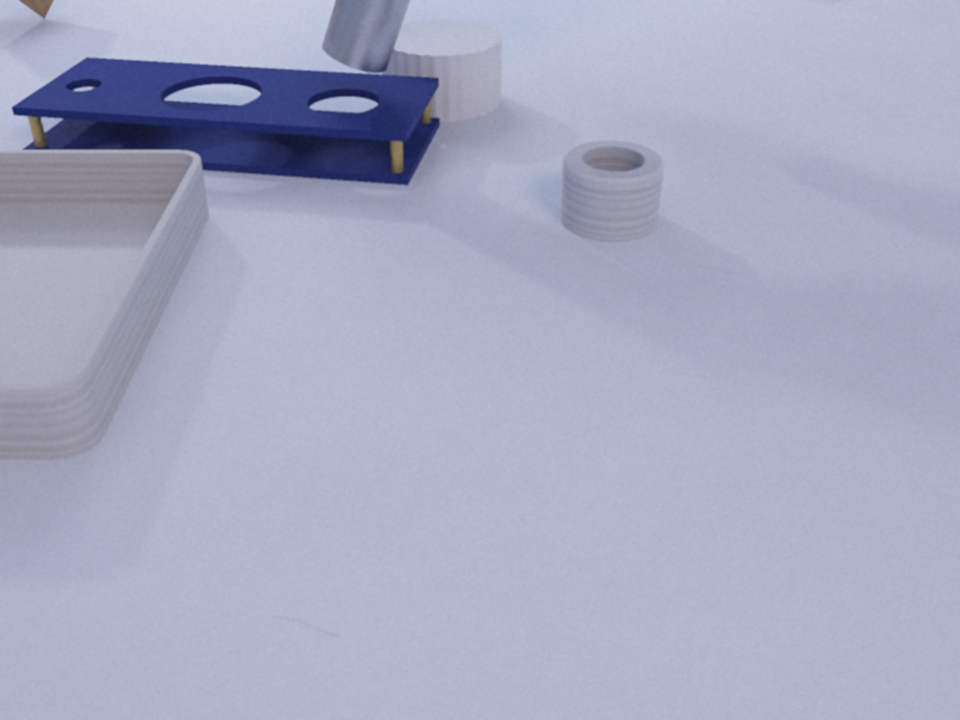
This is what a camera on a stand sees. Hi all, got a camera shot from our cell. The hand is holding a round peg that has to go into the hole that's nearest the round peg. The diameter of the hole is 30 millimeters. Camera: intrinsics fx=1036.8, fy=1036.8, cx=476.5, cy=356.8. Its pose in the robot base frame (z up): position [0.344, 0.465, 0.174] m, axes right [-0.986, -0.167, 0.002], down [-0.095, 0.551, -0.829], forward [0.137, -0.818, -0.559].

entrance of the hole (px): (343, 101)
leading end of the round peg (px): (354, 56)
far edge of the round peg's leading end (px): (354, 44)
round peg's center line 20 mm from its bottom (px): (369, 10)
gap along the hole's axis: 15.7 mm
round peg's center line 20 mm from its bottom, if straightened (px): (351, 7)
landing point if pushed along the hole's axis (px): (357, 93)
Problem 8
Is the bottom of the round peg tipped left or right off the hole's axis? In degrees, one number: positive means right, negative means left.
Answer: -21
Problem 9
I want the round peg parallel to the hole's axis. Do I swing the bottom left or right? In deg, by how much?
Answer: right, 21 degrees
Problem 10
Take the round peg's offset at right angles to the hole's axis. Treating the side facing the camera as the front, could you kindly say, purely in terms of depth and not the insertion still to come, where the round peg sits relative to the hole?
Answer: Behind it
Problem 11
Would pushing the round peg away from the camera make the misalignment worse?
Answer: Yes
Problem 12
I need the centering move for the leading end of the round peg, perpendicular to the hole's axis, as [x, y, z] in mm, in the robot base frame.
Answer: [3.2, 9.6, 0.0]
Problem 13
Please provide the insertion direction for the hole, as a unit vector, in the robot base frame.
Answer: [0.00, 0.00, -1.00]
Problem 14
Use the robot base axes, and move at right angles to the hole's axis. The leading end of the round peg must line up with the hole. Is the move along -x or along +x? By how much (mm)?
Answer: +x, 3.2 mm
